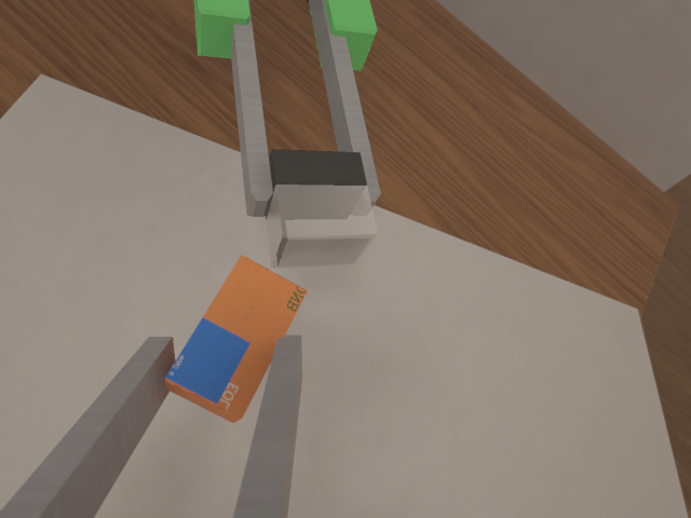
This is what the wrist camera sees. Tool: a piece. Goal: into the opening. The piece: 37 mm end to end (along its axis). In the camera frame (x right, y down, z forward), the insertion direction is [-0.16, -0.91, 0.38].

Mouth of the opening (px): (323, 252)
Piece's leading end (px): (270, 280)
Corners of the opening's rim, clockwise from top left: (287, 239), (370, 238), (353, 263), (277, 266)
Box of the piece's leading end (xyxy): [236, 255, 306, 303]
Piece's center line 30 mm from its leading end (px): (215, 378)
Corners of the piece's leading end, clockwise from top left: (243, 255), (306, 290), (295, 303), (236, 271)
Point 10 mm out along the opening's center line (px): (328, 285)
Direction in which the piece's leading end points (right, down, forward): [0.39, -0.79, 0.47]
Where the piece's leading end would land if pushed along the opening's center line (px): (268, 262)
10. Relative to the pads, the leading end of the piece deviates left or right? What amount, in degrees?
Right, 24°
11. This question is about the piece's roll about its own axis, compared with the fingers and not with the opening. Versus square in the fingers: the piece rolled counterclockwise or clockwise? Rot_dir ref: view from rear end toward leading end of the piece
Clockwise
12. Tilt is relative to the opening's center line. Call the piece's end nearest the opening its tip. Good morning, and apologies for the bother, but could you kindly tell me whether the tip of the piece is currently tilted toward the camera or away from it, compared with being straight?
Away
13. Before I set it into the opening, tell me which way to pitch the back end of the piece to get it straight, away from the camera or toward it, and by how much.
Away from the camera by 7°
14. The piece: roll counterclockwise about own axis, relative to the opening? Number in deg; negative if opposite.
-3
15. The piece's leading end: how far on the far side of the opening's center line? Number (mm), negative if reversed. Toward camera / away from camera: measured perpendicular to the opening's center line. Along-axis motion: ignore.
1.5
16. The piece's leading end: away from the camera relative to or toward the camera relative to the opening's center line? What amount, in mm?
Away, 1.5 mm
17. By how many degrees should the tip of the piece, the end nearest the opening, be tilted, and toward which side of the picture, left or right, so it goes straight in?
32° to the left
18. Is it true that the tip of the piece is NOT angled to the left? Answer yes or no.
yes
